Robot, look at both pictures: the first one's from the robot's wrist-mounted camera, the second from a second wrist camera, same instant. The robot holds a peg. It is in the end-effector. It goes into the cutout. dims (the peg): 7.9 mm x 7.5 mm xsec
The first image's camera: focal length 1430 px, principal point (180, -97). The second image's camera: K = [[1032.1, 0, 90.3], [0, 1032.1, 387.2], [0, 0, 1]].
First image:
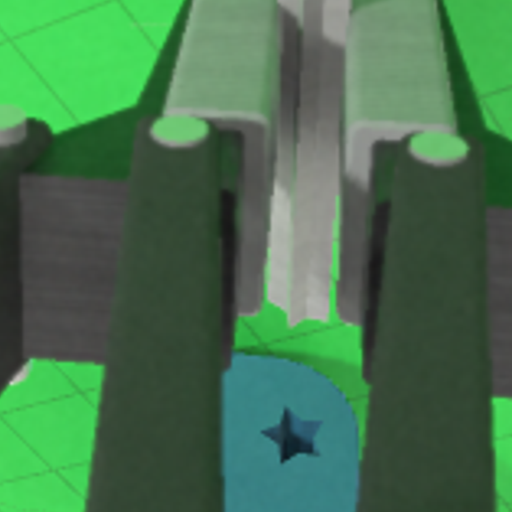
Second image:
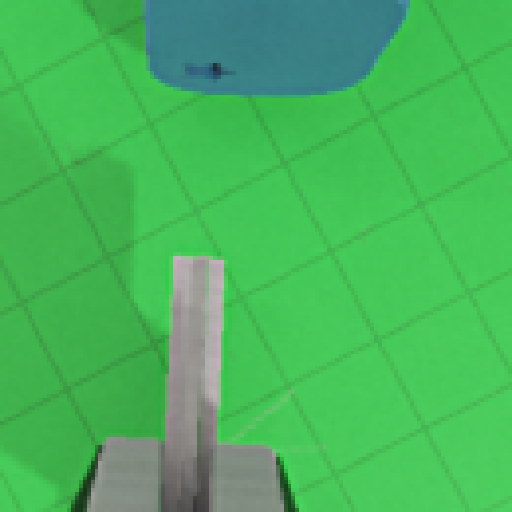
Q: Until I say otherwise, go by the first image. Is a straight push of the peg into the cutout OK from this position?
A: Yes. It's lined up and straight, so push it straight in.
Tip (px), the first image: (301, 303)
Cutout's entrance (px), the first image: (294, 435)
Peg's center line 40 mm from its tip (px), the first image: (313, 63)
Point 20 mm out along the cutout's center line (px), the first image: (299, 343)
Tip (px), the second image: (197, 259)
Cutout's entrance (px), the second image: (206, 71)
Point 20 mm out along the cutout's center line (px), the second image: (199, 205)
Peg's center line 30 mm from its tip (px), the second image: (186, 460)
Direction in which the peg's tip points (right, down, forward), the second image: [0.05, -1.00, 0.00]
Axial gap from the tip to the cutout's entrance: 28.0 mm
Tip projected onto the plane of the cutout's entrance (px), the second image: (206, 71)
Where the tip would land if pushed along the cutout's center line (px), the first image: (294, 435)
